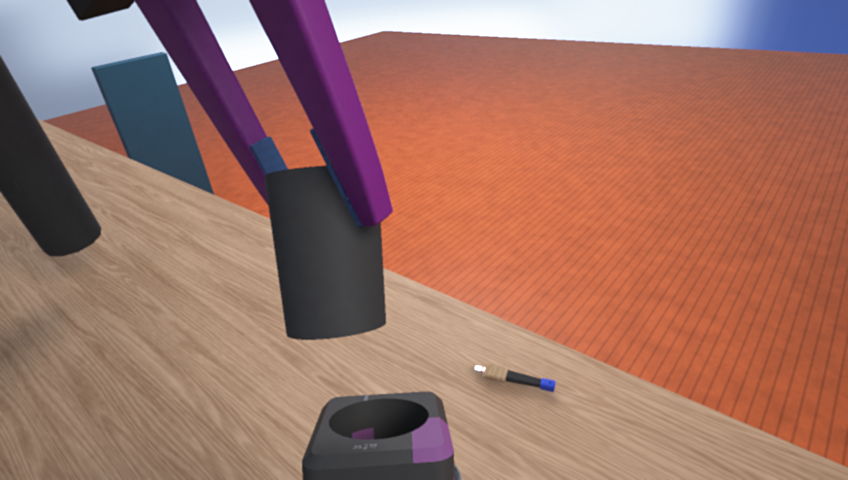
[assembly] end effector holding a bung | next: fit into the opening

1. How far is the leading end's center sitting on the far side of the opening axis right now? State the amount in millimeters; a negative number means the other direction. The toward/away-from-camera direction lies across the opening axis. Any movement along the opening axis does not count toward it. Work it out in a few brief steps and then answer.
Leading end at x=337, y=327, opening at x=379, y=417
Gap along the axis ≈ 25.0 mm
Pushed straight in, it lands at x=342, y=434
Its miss has a component of 13.9 px nearer to the camera
Scale that way ≈ 1.73 px/mm
Offset = 13.9 / 1.73 = 8.0 mm
=> -8.0
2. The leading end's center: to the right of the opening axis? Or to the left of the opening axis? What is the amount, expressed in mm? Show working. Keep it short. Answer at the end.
Leading end at x=337, y=327, opening at x=379, y=417
Gap along the axis ≈ 25.0 mm
Pushed straight in, it lands at x=342, y=434
Its miss has a component of 37.7 px to the left
Scale that way ≈ 4.22 px/mm
Offset = 37.7 / 4.22 = 8.9 mm
=> Left, 8.9 mm
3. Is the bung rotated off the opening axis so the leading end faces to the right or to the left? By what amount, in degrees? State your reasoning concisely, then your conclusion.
Leading end at x=337, y=327
30 mm back along its center line: x=324, y=196
If it were straight, that would be at x=331, y=196
The difference has a component of 6.5 px to the left
At about 4.5 px/mm, that's 6.5 / 4.5 = 1.4 mm
Its tail end leans asin(1.4 / 30) = 3° that way, so its leading end points to the right
=> Right, 3 deg
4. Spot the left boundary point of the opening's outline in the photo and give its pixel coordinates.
x=328, y=422
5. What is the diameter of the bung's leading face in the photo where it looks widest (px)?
100 px
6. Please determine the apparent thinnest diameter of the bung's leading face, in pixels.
18 px
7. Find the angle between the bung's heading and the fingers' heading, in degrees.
27 deg
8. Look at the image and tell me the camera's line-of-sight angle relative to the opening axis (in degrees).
68 deg
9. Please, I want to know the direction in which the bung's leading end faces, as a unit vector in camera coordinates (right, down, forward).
[0.09, 1.00, 0.02]
